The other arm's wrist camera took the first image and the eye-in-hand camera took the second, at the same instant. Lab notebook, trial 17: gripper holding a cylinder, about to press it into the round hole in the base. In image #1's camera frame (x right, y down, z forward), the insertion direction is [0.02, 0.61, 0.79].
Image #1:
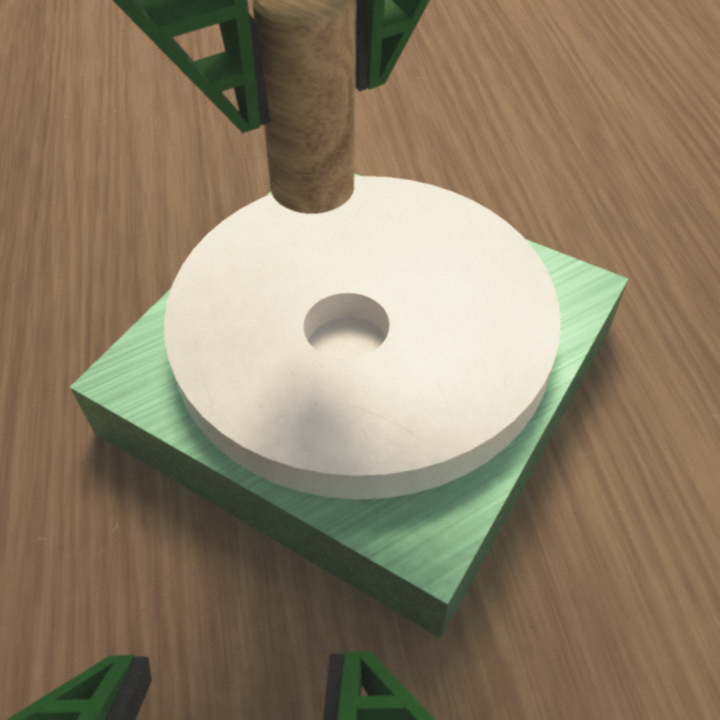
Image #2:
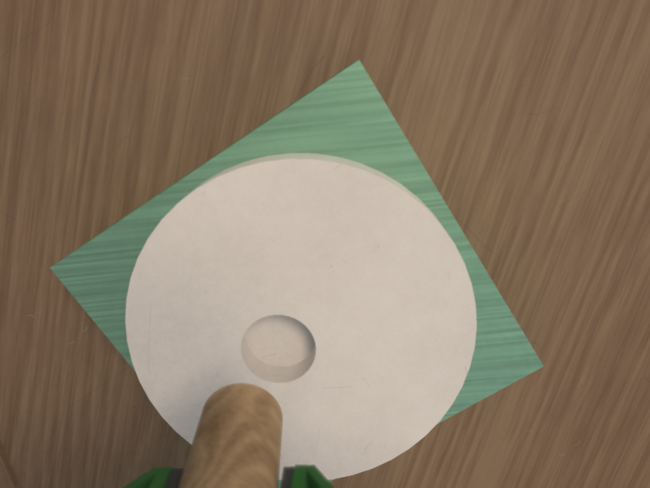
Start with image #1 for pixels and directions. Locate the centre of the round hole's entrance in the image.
(346, 324)
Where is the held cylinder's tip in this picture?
(312, 189)
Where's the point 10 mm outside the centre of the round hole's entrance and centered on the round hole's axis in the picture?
(345, 298)
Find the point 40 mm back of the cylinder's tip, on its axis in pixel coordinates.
(304, 4)
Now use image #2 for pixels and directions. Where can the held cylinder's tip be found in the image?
(242, 417)
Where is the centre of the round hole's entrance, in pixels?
(278, 349)
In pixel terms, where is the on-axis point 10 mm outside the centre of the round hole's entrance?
(275, 366)
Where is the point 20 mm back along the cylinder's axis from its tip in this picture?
(231, 475)
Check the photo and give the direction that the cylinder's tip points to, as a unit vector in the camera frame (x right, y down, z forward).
[-0.03, -0.27, 0.96]
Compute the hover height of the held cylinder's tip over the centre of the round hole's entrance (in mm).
42.1 mm
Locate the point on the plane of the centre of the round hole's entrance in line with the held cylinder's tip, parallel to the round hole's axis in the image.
(263, 334)
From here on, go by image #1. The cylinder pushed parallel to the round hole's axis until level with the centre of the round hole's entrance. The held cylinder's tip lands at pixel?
(323, 318)
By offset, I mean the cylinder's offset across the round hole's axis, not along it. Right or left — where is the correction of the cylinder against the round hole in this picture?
Right
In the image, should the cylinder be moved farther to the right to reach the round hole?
Yes
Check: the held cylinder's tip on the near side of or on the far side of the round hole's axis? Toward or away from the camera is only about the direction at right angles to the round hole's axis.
far side
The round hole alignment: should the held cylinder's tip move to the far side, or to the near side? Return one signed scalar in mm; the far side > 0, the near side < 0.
-2.7
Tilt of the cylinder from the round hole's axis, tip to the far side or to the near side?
near side
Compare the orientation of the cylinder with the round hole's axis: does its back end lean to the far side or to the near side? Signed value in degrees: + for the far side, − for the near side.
2
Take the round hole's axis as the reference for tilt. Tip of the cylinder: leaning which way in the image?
Left
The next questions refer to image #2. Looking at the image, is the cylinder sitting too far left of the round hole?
Yes
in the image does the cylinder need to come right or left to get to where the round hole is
right
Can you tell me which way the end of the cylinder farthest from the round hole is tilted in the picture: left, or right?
Right
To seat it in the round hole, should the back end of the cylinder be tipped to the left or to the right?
left
